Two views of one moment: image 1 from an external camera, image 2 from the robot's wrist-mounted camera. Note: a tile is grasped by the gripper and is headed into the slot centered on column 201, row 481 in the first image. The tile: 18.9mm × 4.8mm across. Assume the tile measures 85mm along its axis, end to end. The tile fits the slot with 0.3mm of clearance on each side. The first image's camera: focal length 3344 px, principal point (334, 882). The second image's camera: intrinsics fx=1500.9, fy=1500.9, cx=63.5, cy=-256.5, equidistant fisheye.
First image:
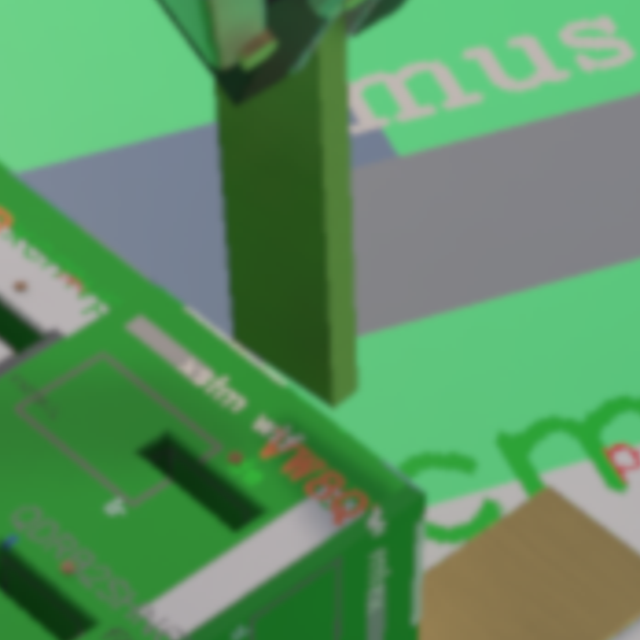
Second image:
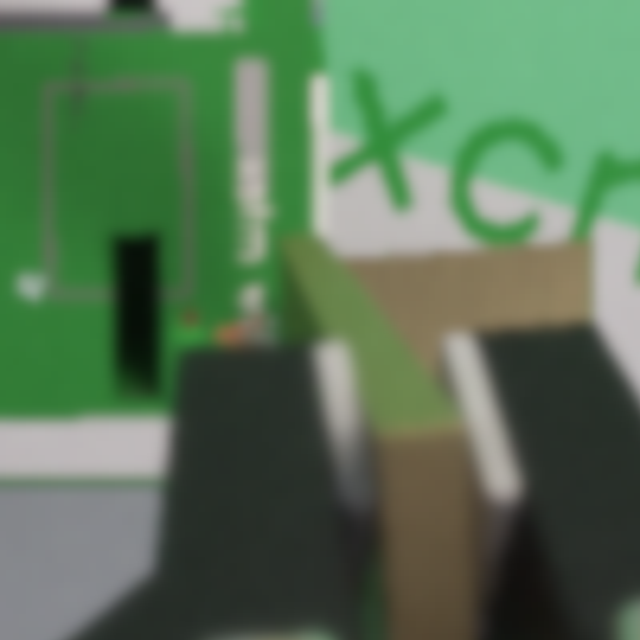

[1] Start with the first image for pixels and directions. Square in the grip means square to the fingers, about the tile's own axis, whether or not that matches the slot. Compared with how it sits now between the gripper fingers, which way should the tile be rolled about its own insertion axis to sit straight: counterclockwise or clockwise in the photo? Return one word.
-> clockwise
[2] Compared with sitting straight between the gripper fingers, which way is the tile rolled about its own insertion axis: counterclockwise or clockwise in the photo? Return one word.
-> counterclockwise
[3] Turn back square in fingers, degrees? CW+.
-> +4°
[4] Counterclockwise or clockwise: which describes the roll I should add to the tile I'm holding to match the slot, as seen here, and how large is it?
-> Clockwise, 4°.
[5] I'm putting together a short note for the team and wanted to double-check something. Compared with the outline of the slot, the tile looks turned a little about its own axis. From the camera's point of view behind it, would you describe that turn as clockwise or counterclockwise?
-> Counterclockwise
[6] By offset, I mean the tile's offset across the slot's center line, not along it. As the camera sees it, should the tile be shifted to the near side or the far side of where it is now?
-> the near side
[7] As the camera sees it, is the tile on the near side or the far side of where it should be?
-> the far side
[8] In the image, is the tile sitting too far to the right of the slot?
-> Yes
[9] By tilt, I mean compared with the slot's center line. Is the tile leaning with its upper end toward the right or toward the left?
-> Its upper end is leaning toward the left.
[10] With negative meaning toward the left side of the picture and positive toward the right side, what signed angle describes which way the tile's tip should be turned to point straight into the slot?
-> -3°
